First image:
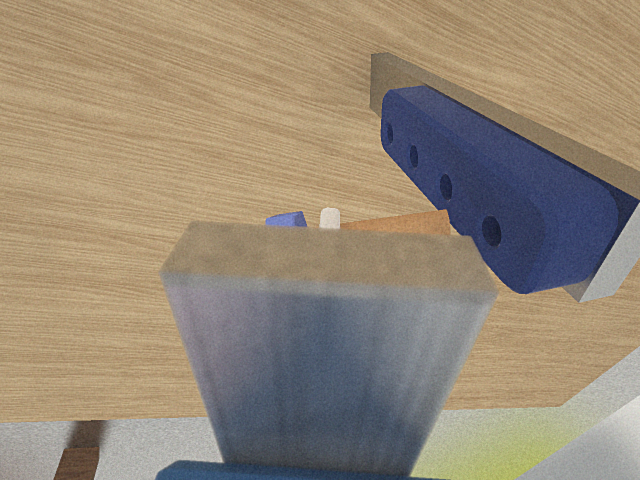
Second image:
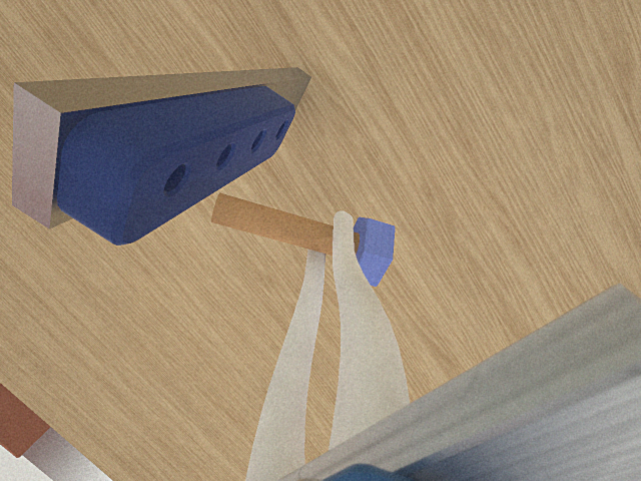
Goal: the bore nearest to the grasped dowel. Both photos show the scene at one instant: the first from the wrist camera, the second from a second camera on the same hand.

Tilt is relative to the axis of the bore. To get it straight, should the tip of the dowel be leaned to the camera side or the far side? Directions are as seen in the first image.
Lean it 19° to the far side.
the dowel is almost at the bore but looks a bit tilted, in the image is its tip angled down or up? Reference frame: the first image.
its tip is angled down.
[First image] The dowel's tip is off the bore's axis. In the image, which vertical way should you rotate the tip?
Up
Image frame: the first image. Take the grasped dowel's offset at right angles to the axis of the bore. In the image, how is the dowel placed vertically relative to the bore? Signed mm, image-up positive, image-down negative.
+4.2 mm
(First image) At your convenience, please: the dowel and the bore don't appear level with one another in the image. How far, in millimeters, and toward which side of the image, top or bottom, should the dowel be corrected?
Toward the bottom, 4.2 mm
